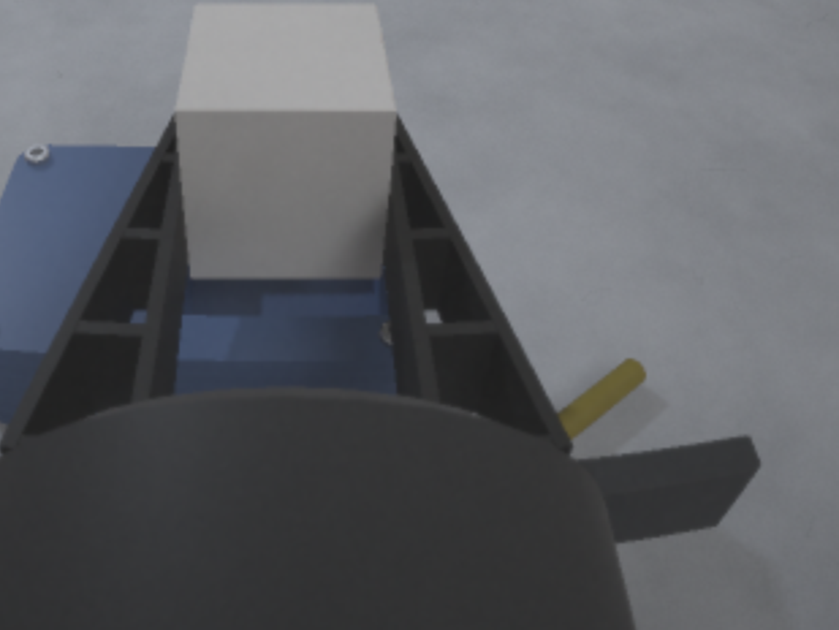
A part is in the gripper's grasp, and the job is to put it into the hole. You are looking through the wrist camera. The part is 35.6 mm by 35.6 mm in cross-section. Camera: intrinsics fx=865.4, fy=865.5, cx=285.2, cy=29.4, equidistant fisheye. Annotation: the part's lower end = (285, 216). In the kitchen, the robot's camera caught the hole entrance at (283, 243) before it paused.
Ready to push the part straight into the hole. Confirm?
Yes. It's lined up and straight, so push it straight in.
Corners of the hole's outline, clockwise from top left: (194, 180), (372, 180), (388, 315), (177, 314)
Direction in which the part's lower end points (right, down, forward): [0.00, 0.86, 0.50]
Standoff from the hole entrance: 9.2 mm
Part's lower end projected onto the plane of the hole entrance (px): (285, 248)
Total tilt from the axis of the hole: 0.0°
